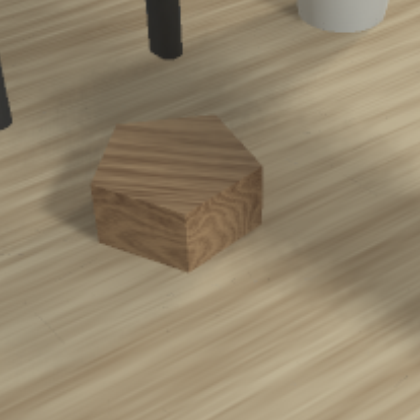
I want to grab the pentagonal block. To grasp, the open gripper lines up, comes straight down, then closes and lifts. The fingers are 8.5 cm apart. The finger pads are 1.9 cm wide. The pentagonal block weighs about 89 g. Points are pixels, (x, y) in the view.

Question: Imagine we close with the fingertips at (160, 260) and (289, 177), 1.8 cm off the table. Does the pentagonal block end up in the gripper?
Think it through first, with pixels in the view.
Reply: Way in: clear.
The fingers overlap it by 1.7 cm from their tips.
Width at the pads: 4.7 cm
Once gripped, the pads press on it about 25° from head-on.
Weight: about 89 g
Center of mass: (176, 188), 3.2 cm horizontally from the middle of where it's gripped
The pads can hold that.
Answer: Yes.
